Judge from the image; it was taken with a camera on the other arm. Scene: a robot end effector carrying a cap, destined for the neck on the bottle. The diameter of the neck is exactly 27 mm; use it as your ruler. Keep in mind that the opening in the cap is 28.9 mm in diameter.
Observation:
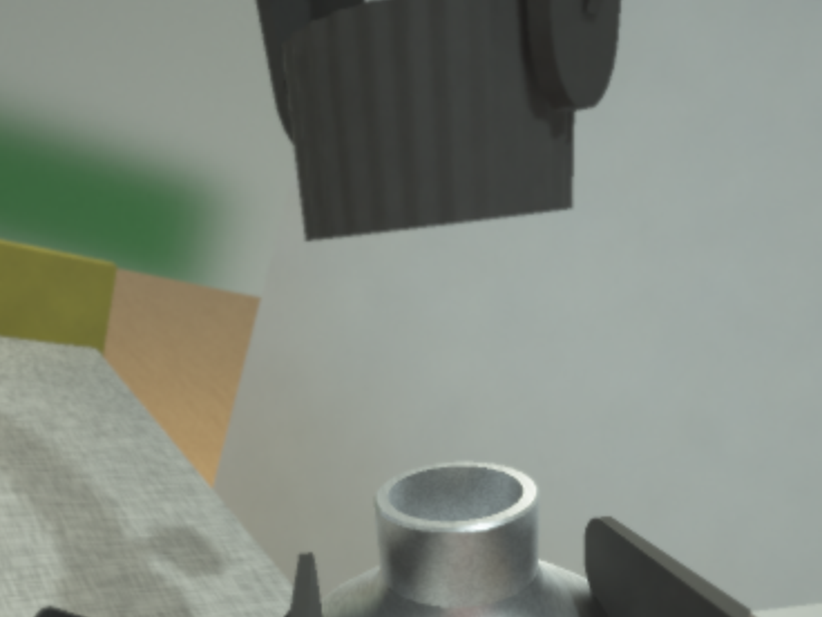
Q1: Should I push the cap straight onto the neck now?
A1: Not yet. Tilt the cap's back end 3° toward the viewer, pivoting on its leading end. Shift the cap 0.10 cm to the right and 0.73 cm away from the viewer. Then slide it straight on.
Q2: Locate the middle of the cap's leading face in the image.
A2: (435, 225)
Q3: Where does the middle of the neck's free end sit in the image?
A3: (454, 491)
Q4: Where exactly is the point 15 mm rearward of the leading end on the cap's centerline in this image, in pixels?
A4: (427, 89)
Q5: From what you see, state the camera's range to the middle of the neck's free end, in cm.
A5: 11.4 cm
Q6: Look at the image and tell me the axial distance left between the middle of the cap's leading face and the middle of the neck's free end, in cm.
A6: 4.09
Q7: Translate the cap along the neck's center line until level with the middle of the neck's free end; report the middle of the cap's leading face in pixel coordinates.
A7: (449, 511)
